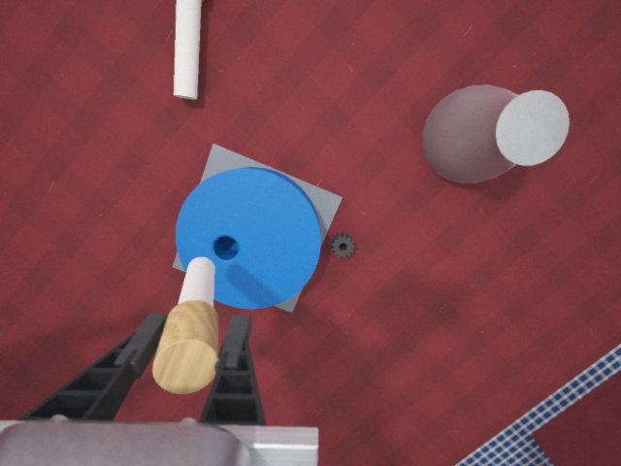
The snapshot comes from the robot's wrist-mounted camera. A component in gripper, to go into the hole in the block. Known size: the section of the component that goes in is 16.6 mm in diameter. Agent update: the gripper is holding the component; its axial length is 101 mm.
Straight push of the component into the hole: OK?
Not yet. Tilt the component's rear end 16° left, pivoting on its leading end. Shift the component 3.4 mm right. Then slide it straight in.
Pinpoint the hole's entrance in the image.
(225, 249)
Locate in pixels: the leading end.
(201, 269)
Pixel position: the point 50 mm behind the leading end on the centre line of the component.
(196, 303)
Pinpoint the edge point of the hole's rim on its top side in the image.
(224, 237)
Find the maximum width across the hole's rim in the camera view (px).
25 px
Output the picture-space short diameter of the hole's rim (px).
23 px
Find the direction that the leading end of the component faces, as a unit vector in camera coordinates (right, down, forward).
[-0.26, -0.24, 0.94]
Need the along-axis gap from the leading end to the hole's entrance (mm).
45.0 mm
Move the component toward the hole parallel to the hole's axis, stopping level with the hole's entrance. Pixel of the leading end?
(221, 249)
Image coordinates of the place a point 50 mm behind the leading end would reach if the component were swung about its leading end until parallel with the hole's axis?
(167, 303)
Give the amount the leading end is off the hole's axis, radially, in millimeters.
3.5 mm
